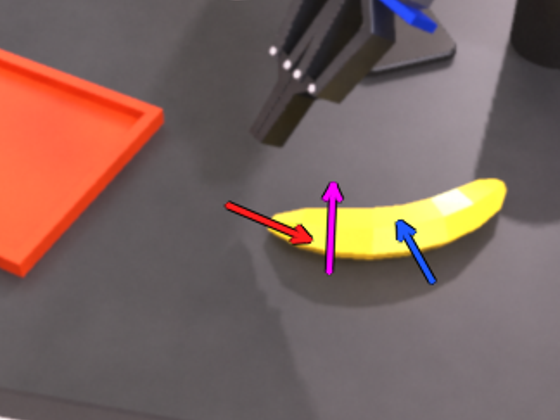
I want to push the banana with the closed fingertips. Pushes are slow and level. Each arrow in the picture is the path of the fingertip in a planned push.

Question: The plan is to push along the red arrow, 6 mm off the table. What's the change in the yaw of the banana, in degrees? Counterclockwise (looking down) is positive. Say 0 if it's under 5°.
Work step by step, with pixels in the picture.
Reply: The push goes from (228, 205) to (308, 239).
In the picture, it goes mostly right.
The center of mass is at (400, 223). Projected to the push's height, it's at (399, 230).
The push's line passes below the center of mass.
Pushing right, below the center of mass, turns it counterclockwise.
Answer: 15
